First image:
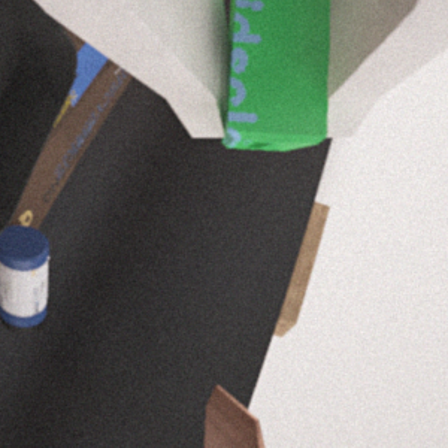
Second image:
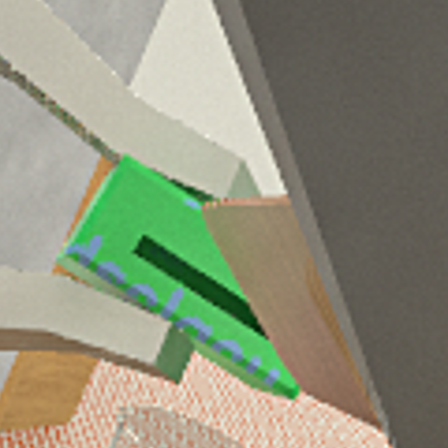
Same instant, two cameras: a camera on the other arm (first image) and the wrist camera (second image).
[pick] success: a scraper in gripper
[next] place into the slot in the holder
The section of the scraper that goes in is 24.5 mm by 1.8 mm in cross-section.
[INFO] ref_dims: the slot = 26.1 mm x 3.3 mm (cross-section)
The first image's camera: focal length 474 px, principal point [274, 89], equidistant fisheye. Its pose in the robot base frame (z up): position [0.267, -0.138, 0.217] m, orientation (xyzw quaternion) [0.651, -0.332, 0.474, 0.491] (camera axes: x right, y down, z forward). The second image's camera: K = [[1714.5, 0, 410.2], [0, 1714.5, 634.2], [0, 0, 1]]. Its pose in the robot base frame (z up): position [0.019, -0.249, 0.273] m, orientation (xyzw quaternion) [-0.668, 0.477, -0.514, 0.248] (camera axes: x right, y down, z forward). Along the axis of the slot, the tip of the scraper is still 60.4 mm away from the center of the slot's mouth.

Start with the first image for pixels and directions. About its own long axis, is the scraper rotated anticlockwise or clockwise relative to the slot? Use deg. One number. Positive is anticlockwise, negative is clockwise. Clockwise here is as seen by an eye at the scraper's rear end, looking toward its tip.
-28
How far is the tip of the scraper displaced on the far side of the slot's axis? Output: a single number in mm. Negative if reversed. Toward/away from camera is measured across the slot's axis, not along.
-2.1
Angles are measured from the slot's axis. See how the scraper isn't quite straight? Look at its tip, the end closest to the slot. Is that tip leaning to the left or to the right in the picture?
Right
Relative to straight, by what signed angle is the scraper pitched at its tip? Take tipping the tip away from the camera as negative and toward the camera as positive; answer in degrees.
+2°
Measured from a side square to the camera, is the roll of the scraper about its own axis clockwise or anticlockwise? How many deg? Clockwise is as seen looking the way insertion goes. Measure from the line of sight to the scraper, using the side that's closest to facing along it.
33 deg clockwise
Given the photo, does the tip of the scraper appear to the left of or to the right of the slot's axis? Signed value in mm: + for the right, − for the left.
-2.4
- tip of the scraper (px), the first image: [236, 402]
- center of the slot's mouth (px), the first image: [257, 145]
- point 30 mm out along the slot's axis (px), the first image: [251, 279]
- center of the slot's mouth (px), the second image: [210, 290]
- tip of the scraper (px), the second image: [248, 295]
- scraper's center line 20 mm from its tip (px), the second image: [278, 303]
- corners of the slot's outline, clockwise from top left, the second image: [143, 233], [286, 327], [275, 345], [132, 252]
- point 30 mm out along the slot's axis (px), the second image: [237, 288]
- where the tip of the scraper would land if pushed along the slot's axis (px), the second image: [191, 297]
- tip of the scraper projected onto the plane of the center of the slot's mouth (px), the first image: [246, 144]
